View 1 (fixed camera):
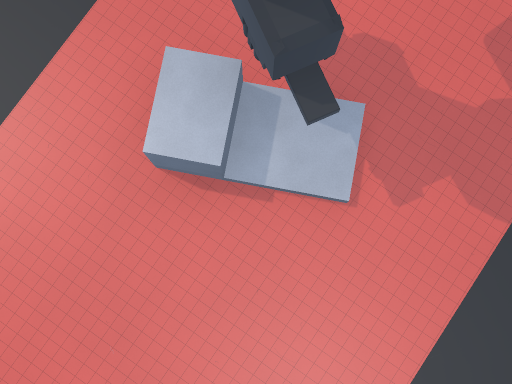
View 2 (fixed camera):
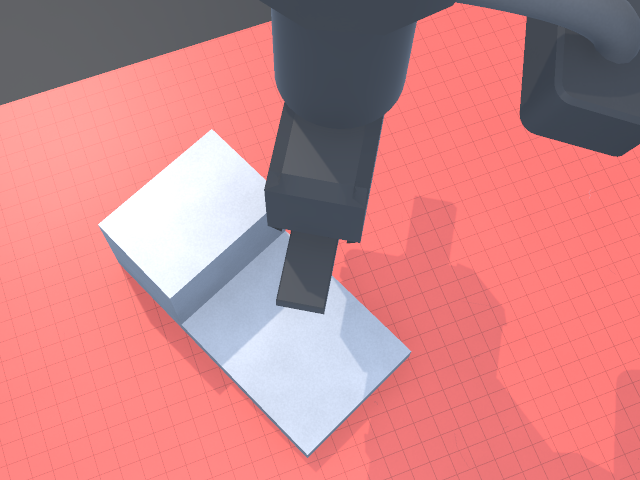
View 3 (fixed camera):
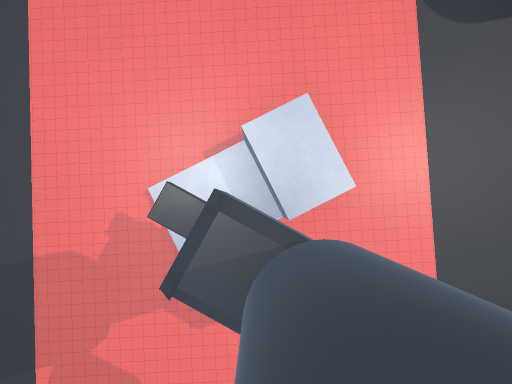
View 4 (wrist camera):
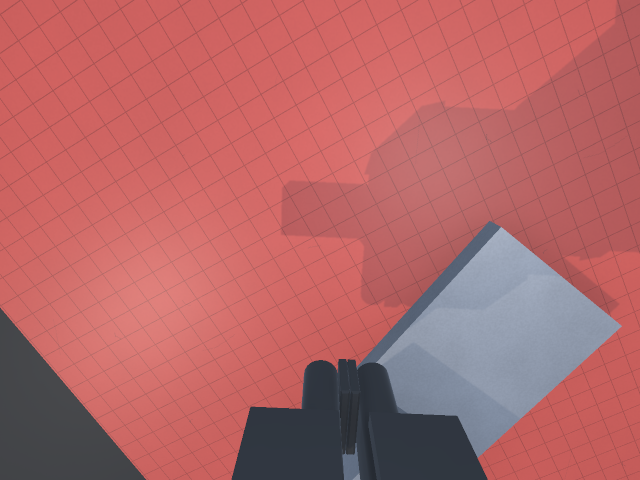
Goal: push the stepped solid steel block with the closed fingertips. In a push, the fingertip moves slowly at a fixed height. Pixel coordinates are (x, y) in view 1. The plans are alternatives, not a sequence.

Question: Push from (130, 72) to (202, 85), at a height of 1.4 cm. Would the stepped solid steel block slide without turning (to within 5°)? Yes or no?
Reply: No

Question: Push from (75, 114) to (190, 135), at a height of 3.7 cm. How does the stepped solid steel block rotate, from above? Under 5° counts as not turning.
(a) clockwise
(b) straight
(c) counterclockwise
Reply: c

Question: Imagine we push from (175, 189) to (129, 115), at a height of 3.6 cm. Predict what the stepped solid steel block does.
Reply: It slides, and turns clockwise by about 25° (seen from above).

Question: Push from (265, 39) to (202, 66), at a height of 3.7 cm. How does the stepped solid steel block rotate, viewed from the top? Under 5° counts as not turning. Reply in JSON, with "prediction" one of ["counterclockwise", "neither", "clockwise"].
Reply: {"prediction": "counterclockwise"}

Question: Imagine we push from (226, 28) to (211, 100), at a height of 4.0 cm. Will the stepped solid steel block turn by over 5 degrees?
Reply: Yes.

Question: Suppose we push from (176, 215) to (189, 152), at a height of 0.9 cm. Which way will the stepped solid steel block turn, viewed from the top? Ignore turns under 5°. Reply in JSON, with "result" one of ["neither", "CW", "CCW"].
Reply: {"result": "CW"}

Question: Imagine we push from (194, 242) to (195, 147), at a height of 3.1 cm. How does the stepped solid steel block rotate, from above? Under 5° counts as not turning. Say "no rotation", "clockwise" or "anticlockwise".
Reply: clockwise

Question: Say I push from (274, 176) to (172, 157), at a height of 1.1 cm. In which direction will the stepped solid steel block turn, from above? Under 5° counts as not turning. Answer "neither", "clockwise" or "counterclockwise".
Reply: clockwise
